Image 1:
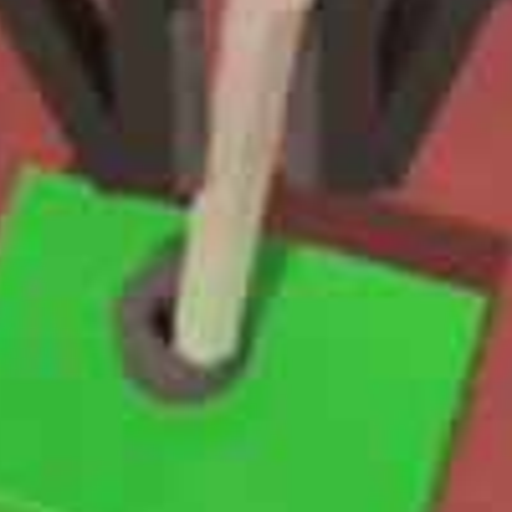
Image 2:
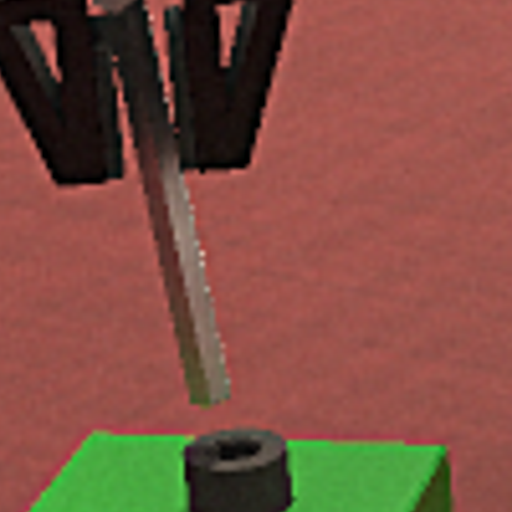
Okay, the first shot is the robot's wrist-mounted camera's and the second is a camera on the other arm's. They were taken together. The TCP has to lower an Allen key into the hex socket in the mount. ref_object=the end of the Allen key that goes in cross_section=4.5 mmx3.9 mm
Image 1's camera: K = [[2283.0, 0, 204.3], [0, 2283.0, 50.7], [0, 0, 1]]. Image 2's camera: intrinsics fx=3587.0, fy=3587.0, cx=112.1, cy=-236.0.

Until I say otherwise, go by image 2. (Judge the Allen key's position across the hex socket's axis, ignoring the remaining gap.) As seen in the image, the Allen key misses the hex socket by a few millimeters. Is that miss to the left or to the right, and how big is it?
To the left, 1.8 mm
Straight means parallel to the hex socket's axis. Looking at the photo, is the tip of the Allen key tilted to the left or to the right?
To the right.
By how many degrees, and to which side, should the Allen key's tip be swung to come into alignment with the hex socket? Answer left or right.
6 degrees, left
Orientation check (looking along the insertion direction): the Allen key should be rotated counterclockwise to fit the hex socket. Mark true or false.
False
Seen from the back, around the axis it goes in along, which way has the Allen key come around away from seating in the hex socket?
Counterclockwise
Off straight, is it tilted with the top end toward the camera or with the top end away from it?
Top toward
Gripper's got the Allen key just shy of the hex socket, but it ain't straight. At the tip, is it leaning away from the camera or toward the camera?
Away
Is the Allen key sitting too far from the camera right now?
Yes
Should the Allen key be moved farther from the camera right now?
No
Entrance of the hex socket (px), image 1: x=180, y=313
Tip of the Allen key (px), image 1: x=204, y=337
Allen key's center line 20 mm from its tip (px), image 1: x=229, y=198
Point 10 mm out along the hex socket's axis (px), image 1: x=175, y=254
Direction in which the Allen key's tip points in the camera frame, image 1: [-0.08, 0.53, 0.84]
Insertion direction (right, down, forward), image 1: [0.03, 0.50, 0.87]
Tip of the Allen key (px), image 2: x=211, y=397
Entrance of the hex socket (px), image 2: x=235, y=448
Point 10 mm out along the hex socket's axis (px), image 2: x=225, y=348
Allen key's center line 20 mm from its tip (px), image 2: x=168, y=202
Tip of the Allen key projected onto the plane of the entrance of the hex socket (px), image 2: x=215, y=436
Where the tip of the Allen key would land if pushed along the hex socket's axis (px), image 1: x=205, y=359
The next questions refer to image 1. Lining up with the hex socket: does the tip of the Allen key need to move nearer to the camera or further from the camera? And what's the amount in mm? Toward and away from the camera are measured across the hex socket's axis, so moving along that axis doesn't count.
3.6 mm further
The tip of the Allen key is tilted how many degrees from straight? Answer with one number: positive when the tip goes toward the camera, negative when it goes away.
+2°
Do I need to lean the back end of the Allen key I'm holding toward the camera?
Yes.
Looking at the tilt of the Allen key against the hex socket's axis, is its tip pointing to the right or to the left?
Left
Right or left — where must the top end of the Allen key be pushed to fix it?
It must be pushed to the left.
